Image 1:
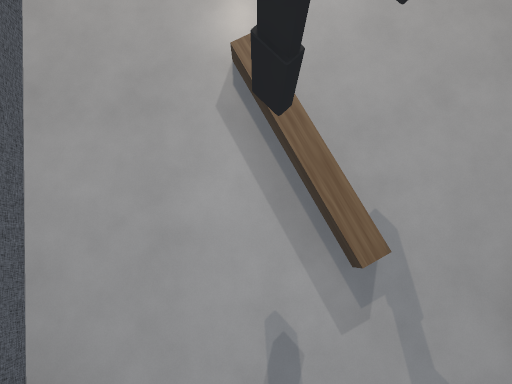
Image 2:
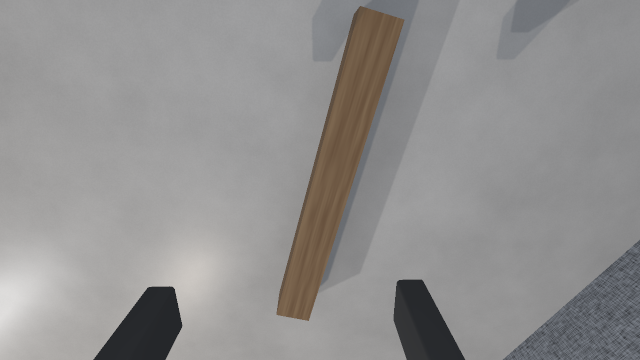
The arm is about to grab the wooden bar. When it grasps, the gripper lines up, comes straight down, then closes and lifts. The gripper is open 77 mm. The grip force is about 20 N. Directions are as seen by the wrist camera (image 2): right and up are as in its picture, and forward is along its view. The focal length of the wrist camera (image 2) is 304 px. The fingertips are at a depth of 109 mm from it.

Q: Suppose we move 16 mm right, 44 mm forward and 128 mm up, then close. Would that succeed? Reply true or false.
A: true

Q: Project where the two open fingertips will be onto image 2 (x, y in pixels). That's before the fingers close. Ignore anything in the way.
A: (250, 13) and (404, 12)

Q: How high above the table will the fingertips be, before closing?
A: 11 mm
